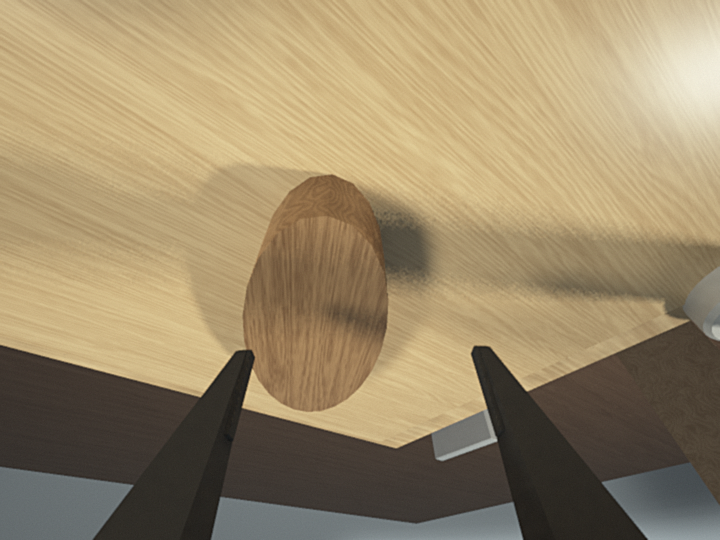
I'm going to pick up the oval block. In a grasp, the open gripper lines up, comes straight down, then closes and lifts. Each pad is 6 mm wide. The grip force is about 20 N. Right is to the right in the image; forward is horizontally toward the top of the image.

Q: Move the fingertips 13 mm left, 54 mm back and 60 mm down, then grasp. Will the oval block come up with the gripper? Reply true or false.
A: false

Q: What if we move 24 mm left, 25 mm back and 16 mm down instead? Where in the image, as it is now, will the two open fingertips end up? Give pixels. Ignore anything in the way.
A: (225, 352) and (404, 349)

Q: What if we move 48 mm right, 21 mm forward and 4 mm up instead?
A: (368, 330) and (619, 325)

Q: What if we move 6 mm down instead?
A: (257, 340) and (467, 336)

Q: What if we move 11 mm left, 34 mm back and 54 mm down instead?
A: (268, 306) and (416, 303)
